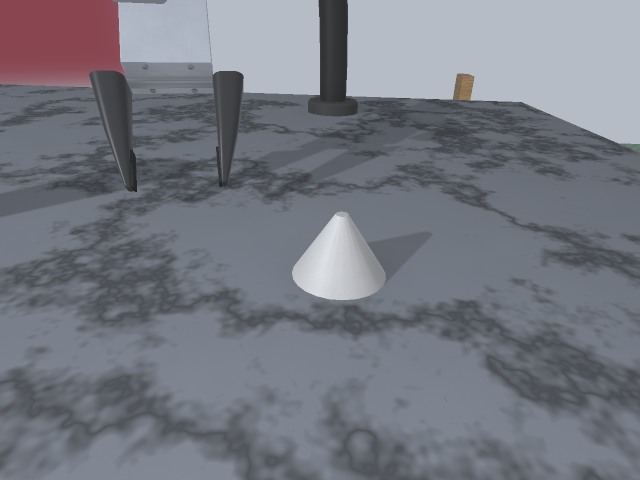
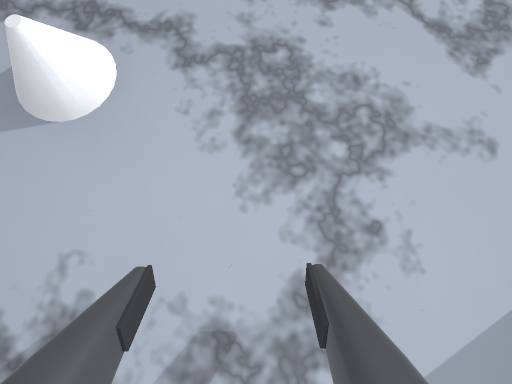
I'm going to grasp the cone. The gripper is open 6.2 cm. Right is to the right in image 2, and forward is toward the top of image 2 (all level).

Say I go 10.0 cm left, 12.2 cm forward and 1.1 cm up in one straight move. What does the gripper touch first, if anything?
Nothing
